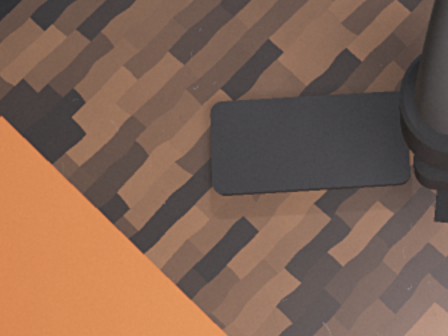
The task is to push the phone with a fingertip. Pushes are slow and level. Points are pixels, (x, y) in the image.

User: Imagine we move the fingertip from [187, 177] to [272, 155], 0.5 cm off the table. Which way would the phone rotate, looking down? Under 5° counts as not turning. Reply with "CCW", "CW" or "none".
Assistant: none
